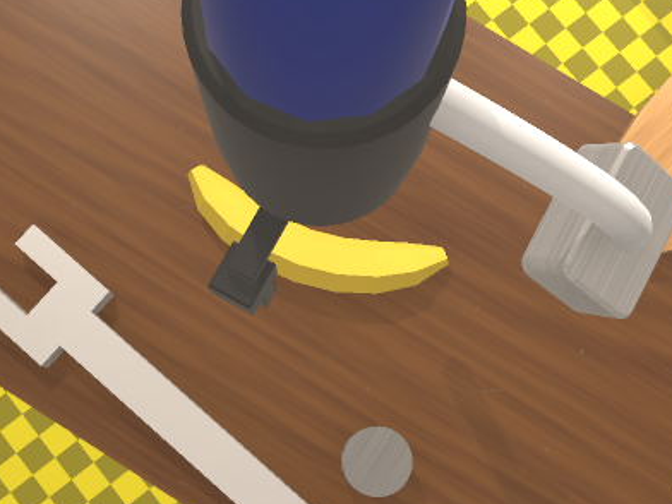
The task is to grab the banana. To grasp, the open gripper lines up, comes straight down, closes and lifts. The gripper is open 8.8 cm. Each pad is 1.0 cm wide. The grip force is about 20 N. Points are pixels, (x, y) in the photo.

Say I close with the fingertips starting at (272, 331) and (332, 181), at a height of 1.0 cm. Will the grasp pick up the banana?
Yes.
